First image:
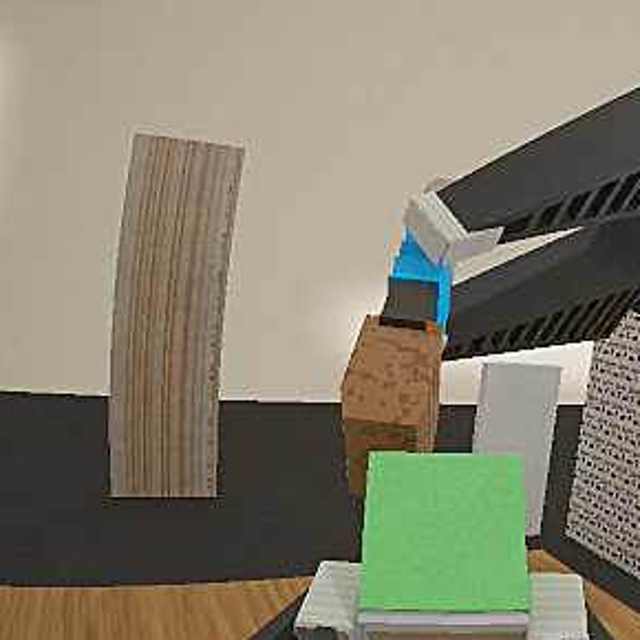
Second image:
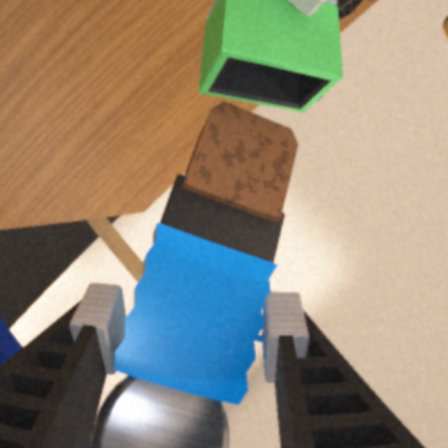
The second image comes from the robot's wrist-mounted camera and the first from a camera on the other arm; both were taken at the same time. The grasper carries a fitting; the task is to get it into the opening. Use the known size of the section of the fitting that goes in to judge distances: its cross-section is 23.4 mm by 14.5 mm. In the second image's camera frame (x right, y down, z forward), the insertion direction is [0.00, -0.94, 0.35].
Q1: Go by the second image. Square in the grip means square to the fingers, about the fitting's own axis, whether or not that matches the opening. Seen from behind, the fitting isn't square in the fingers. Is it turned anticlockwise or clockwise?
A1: clockwise

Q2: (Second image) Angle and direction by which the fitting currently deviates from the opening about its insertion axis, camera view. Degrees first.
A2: 3° counterclockwise

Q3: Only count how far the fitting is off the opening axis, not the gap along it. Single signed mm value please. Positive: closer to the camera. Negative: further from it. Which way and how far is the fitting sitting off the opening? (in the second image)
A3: -10.6

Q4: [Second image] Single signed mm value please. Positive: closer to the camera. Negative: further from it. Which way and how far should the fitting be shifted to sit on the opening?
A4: 10.6

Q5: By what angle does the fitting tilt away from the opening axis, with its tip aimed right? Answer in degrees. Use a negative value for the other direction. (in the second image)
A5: 13

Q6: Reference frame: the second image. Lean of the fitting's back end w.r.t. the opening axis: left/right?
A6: Left

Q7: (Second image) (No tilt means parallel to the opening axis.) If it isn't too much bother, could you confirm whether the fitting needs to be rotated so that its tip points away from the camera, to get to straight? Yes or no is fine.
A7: No

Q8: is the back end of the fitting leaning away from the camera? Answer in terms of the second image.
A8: no

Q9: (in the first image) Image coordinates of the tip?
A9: (380, 462)

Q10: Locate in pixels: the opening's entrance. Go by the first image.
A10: (448, 496)

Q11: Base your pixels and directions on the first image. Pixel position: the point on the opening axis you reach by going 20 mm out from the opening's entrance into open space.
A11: (450, 393)

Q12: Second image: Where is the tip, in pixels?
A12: (251, 125)

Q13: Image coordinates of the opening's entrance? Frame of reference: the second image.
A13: (268, 85)

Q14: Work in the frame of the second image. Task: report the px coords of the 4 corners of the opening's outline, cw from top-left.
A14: (230, 59), (326, 81), (298, 107), (212, 90)

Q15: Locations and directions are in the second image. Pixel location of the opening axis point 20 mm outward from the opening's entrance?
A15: (266, 161)

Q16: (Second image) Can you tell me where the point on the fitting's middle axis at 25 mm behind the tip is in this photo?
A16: (225, 210)

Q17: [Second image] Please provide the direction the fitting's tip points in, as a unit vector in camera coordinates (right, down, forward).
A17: [0.21, -0.84, 0.50]

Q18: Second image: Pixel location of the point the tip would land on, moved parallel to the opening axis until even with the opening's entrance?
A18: (251, 104)

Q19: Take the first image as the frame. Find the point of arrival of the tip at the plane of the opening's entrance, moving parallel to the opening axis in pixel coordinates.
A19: (378, 495)

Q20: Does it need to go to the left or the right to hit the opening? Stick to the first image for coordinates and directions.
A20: right
